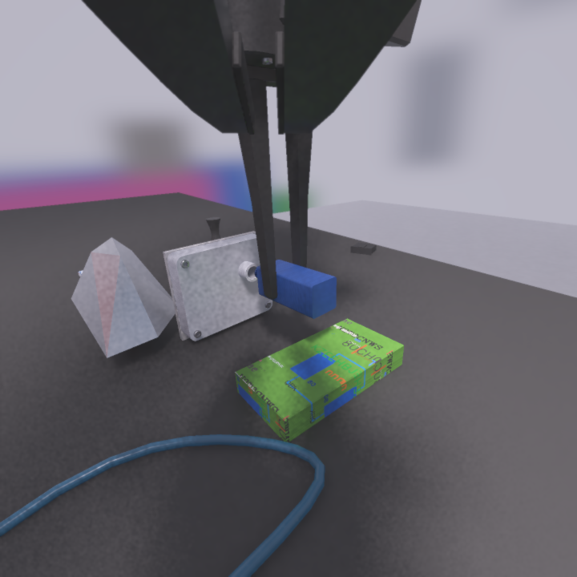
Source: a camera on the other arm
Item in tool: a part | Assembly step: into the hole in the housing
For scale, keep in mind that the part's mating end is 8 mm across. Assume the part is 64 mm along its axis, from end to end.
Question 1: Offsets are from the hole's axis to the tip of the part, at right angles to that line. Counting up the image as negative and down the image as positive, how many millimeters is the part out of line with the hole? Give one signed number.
-1.4 mm
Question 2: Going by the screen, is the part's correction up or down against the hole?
The correction is down on the screen.
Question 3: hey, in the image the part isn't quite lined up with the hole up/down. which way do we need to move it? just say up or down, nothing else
down
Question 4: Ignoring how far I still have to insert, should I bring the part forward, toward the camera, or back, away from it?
I should bring it back.
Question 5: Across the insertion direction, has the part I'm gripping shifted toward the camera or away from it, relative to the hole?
It has shifted toward the camera.
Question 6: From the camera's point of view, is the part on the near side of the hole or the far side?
The near side.
